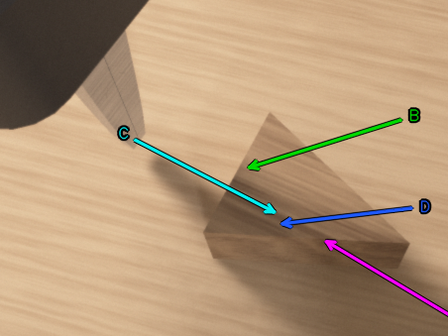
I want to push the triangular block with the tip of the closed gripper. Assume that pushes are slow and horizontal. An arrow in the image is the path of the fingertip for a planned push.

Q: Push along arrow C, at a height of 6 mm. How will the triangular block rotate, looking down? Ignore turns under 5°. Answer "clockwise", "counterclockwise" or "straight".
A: straight

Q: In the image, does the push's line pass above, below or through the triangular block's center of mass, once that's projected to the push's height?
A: Through it

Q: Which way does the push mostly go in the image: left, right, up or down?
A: right

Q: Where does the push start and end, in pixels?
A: From [135, 140] to [273, 211]
